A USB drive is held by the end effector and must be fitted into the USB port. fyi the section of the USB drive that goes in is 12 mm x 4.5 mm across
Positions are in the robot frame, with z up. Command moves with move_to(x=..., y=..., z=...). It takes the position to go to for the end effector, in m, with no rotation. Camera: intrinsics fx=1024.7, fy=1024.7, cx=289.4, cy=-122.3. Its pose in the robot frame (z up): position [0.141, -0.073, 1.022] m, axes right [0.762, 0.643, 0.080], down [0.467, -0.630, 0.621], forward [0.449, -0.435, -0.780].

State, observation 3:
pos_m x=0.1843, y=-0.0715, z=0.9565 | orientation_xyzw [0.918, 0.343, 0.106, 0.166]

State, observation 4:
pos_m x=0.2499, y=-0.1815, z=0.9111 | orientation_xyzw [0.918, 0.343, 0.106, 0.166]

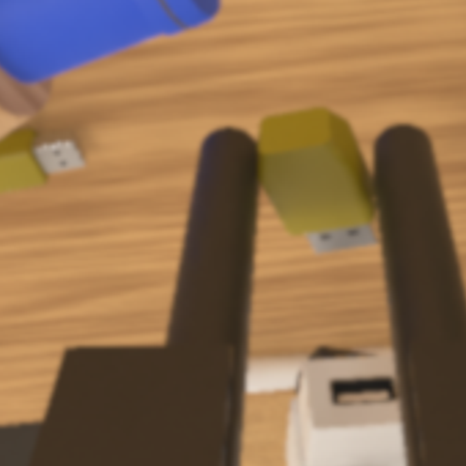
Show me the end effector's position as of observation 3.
x=0.1843, y=-0.0715, z=0.9565
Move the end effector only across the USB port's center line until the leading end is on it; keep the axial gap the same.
move_to(x=0.2525, y=-0.1778, z=0.9227)
